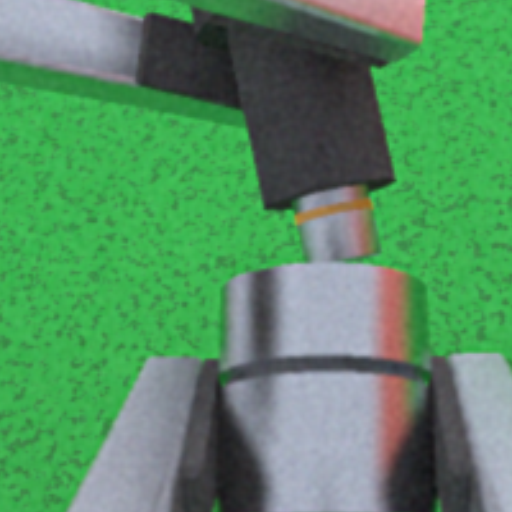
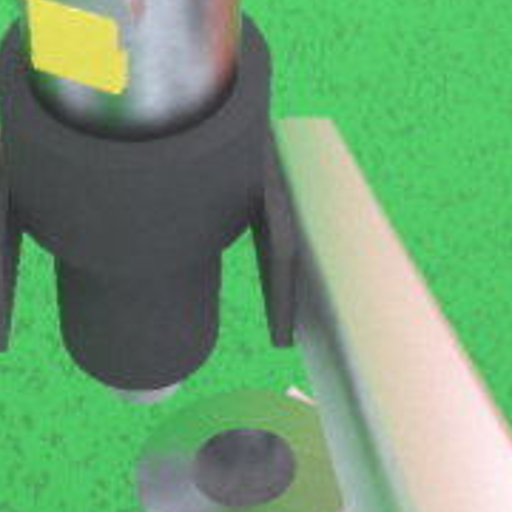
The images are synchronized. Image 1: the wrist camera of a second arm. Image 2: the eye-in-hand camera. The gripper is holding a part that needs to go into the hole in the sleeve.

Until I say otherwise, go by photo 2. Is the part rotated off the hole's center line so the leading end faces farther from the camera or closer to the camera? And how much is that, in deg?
farther, 17°
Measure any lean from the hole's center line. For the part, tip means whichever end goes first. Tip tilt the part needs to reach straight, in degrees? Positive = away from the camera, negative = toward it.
-17°
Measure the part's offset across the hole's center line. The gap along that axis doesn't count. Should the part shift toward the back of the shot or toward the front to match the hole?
Toward the front
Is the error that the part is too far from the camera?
Yes
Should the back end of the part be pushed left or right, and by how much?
Left, 5°
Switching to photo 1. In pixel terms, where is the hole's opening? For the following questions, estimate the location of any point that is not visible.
[323, 293]
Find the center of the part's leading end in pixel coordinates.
[344, 261]
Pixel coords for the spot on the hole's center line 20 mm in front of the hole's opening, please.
[320, 113]
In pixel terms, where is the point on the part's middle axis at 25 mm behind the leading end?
[298, 48]
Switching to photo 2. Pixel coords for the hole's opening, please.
[243, 466]
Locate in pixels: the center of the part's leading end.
[140, 366]
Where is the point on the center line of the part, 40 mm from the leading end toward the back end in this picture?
[132, 74]
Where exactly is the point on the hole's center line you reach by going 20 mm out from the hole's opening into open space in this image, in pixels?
[218, 293]
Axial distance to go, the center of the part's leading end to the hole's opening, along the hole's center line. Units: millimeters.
6.9 mm
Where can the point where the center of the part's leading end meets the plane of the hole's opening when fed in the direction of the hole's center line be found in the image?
[150, 421]
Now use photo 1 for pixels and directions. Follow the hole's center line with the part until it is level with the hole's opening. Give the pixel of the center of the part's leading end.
[345, 321]
